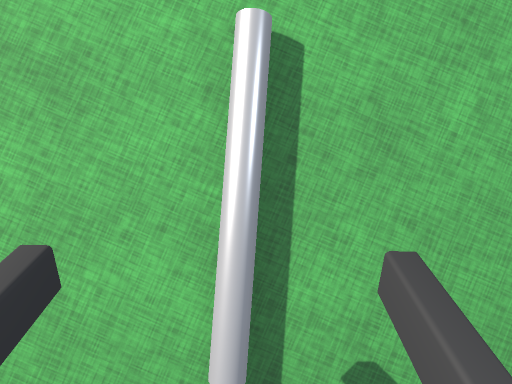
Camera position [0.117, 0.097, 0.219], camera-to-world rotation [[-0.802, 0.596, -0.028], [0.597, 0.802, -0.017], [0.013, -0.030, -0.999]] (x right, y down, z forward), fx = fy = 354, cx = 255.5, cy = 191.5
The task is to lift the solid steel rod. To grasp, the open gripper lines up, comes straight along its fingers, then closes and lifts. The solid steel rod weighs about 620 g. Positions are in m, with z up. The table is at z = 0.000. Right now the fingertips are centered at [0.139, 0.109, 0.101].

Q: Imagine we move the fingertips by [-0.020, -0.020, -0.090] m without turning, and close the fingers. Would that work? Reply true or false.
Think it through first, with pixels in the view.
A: Open fingertips: [149, 191] and [330, 195]
Their height above the table: 0.011 m
Way in: clear.
The fingers overlap it by 0.016 m from their tips.
Width at the pads: 0.021 m
Once gripped, the pads press on it about 5° from head-on.
Weight: about 620 g
Center of mass: [240, 195]
The pads can hold that.
Answer: true
